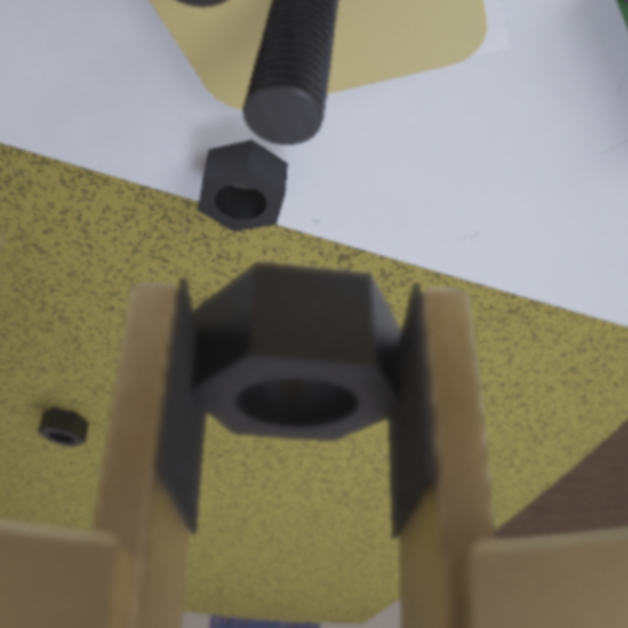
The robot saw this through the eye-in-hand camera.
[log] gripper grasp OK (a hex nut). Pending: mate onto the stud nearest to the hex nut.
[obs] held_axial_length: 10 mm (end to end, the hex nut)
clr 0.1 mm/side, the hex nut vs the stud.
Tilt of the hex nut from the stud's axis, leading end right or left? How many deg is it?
Left, 5.8 deg
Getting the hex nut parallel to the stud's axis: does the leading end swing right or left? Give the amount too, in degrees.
Right, 5.8 deg
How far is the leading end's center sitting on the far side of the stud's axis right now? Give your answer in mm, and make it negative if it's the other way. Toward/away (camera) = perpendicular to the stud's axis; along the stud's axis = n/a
-4.3
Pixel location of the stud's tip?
(282, 118)
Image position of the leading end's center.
(299, 316)
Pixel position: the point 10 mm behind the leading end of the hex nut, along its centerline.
(297, 403)
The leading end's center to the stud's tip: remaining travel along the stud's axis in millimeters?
34.2 mm
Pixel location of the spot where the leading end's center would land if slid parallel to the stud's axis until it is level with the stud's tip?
(327, 103)
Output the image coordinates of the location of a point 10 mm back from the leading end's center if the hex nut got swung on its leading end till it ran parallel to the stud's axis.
(286, 402)
